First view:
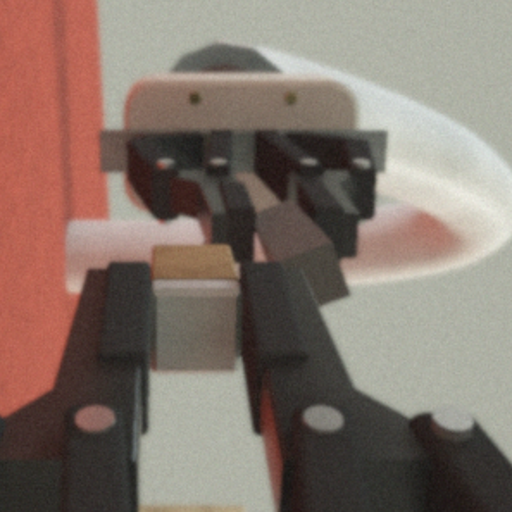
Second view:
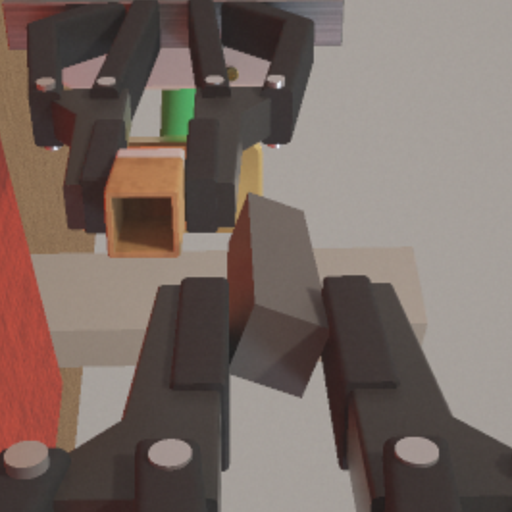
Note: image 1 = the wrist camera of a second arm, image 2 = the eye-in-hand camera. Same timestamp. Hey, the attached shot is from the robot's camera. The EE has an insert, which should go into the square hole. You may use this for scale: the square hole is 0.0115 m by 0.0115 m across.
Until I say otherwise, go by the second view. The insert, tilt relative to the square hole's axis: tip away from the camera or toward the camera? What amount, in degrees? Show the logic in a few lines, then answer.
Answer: Tip at (265, 227)
50 mm back along its center line: (278, 345)
If it were straight, that would be at (277, 373)
The difference has a component of 27.5 px toward the camera
At about 6.14 px/mm, that's 27.5 / 6.14 = 4.5 mm
Its back end leans asin(4.5 / 50) = 5° that way, so its tip points away from the camera
Final answer: away, 5°
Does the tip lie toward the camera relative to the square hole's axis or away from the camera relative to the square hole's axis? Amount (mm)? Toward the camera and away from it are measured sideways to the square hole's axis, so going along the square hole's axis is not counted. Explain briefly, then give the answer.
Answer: Tip at (265, 227), square hole at (142, 225)
Gap along the axis ≈ 3.5 mm
Pushed straight in, it lands at (264, 220)
Its miss has a component of 12.7 px toward the camera
Scale that way ≈ 4.73 px/mm
Offset = 12.7 / 4.73 = 2.7 mm
Final answer: toward, 2.7 mm
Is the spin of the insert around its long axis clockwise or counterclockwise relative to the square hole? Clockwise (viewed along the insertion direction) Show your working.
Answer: Across its tip, its midline runs from (237, 218) to (292, 237)
Matched to the square hole, that would run from (236, 227) to (294, 227)
So it's rolled about 21° clockwise
Final answer: clockwise
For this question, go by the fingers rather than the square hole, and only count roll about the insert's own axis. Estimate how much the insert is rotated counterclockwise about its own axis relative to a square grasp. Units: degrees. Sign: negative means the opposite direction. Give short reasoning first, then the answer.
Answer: Across its tip, its midline runs from (237, 218) to (292, 237)
Square in the fingers, that would run from (236, 227) to (294, 227)
So it's rolled about 21° clockwise
Final answer: -21
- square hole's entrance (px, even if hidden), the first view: (190, 281)
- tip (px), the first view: (314, 279)
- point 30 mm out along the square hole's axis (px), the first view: (185, 235)
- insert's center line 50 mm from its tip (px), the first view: (278, 229)
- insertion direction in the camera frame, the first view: [0.00, 0.22, -0.98]
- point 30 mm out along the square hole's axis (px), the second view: (127, 299)
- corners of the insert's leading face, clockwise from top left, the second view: (248, 191), (303, 210), (282, 262), (227, 244)
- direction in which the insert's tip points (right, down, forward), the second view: [0.00, -0.29, 0.96]
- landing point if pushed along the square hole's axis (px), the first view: (317, 285)
